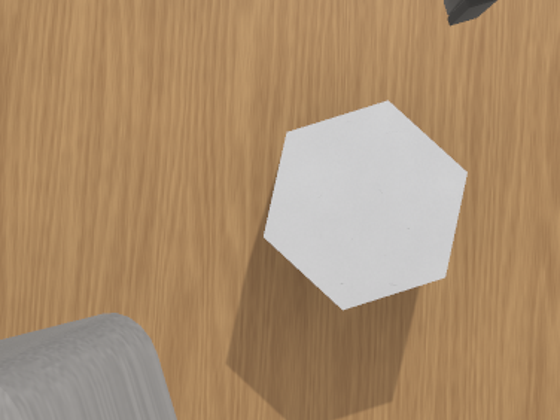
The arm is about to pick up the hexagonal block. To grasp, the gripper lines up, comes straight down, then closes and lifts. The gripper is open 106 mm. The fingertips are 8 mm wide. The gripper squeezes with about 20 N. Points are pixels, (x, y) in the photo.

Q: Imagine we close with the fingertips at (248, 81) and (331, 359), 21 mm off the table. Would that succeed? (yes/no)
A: no
